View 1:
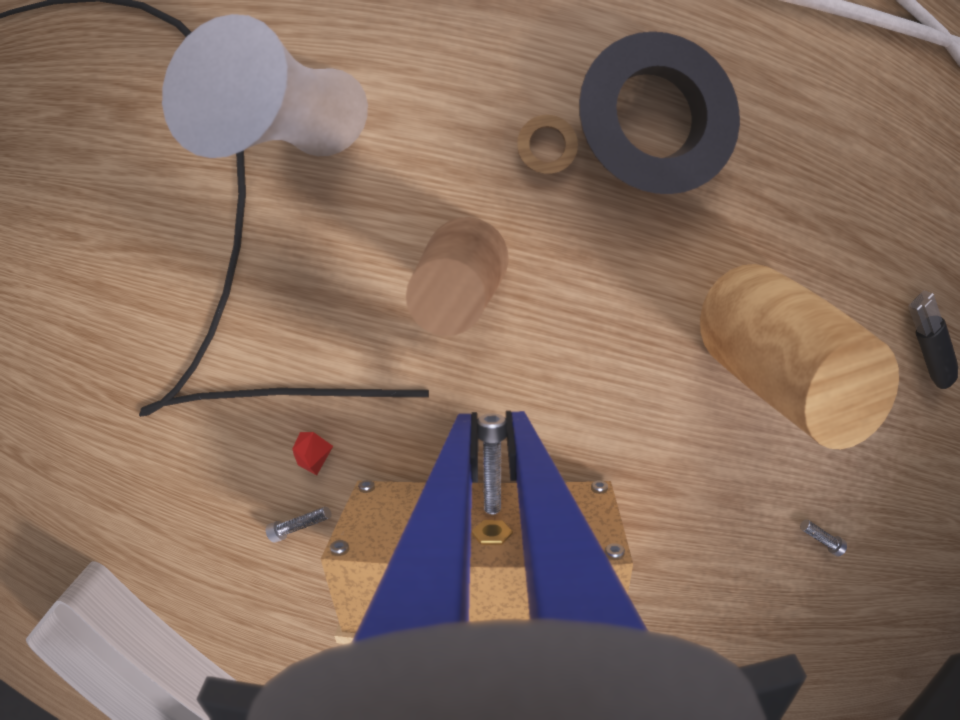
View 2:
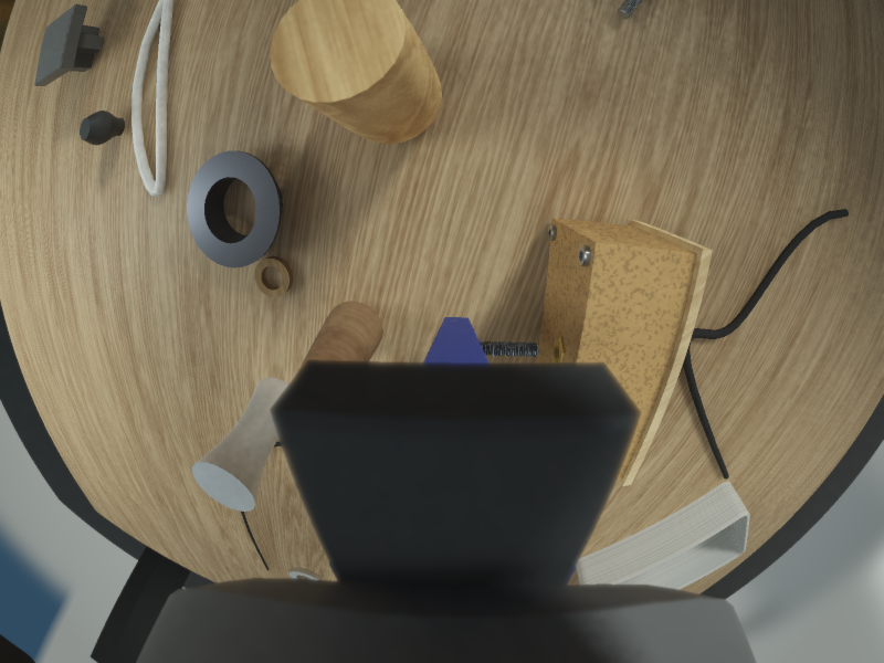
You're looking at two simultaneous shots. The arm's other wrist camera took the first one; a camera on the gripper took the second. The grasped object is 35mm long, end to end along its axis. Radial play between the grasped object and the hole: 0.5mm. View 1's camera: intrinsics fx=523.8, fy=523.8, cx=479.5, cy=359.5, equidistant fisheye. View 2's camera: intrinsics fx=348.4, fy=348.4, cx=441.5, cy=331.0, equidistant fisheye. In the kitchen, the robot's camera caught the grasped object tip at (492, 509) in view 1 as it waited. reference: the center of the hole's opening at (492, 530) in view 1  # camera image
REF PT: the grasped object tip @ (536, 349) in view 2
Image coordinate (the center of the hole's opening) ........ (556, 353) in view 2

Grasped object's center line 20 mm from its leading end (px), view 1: (492, 460)
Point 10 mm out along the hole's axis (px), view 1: (491, 507)
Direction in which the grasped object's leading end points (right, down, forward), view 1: [0.02, 0.94, 0.34]
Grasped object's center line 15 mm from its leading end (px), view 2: (498, 348)
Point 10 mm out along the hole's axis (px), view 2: (531, 353)
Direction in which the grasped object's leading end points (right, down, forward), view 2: [1.00, 0.03, -0.03]
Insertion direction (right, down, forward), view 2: [1.00, 0.01, -0.04]
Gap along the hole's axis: 7.5 mm
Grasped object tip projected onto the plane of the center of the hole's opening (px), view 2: (555, 349)
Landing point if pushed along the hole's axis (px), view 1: (493, 526)

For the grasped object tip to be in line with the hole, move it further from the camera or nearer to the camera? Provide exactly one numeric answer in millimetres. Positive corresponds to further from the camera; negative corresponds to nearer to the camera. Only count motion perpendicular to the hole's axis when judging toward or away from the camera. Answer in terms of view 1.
-2.1

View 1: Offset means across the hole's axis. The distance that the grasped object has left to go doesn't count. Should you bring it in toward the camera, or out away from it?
In toward the camera
